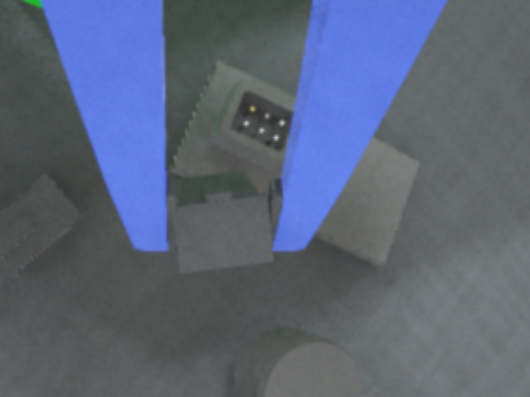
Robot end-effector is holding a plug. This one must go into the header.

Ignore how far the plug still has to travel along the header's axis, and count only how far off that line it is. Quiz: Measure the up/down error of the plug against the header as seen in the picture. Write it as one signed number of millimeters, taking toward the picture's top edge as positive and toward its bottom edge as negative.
-22.9 mm
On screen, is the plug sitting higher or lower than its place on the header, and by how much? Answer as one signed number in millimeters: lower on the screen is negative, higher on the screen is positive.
-22.9 mm
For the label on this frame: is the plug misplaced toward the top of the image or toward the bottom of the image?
Bottom
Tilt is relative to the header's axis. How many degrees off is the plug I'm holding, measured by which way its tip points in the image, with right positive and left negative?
8.7°
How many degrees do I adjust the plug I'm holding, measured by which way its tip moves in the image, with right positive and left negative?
-8.7°
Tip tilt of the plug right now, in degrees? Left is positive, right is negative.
-8.7°
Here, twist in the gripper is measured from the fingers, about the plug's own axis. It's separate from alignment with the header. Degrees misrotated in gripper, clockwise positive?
-7.8°
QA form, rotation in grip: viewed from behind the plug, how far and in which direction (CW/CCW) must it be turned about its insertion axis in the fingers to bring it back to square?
7.8° CW
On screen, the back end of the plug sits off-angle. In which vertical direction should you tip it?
Up
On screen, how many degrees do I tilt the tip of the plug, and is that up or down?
19.6°, down
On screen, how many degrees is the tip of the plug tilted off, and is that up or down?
19.6°, up
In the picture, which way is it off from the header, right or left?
left
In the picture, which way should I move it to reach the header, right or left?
right
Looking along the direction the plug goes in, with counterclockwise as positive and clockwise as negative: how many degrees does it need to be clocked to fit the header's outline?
-32.0°
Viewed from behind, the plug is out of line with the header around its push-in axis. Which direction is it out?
Counterclockwise
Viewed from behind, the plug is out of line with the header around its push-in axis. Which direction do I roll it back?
Clockwise
